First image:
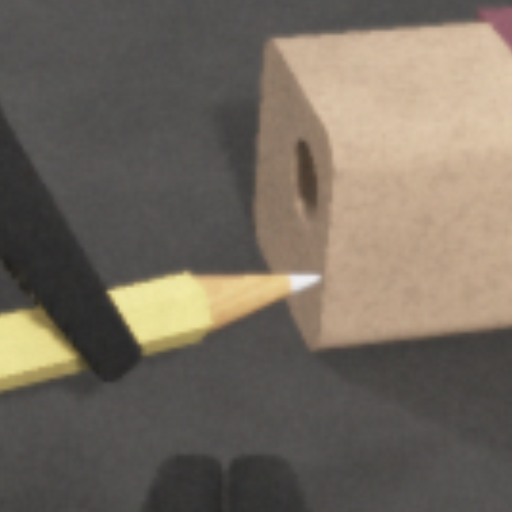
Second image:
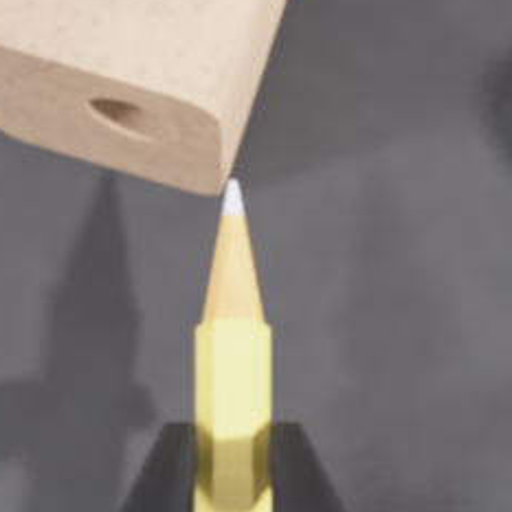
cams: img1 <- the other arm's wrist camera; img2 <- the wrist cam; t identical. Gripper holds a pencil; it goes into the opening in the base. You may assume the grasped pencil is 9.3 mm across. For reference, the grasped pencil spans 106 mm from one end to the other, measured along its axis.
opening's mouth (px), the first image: (304, 183)
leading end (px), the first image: (317, 277)
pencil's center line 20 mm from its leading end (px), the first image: (194, 306)
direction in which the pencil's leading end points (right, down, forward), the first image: [0.84, -0.19, 0.50]
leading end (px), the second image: (232, 181)
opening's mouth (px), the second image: (132, 121)
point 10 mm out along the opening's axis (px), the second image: (108, 192)
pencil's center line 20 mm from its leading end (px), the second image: (232, 326)
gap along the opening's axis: 1.9 mm
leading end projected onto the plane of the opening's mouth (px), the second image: (237, 168)
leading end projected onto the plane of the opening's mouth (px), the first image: (330, 276)
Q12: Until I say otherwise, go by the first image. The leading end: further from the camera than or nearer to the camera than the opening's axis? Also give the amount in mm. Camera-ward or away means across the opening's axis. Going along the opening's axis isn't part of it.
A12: nearer, 8.0 mm
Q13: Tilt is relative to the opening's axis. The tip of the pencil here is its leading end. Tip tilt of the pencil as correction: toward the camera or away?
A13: As correction, the tip should be tilted 17° toward the camera.
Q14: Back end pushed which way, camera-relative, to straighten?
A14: Away from the camera.
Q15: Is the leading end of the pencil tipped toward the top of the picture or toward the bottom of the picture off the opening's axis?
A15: up
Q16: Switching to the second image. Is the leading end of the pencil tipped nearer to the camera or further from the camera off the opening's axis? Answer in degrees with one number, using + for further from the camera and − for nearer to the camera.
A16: 7
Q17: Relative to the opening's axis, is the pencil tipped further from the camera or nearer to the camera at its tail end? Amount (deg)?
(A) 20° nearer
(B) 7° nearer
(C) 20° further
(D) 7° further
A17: B
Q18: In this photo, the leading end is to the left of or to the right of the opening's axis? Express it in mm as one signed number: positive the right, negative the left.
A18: 15.0
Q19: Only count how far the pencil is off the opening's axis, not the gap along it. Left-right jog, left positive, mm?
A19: 15.0 mm
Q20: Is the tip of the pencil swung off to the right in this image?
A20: No.
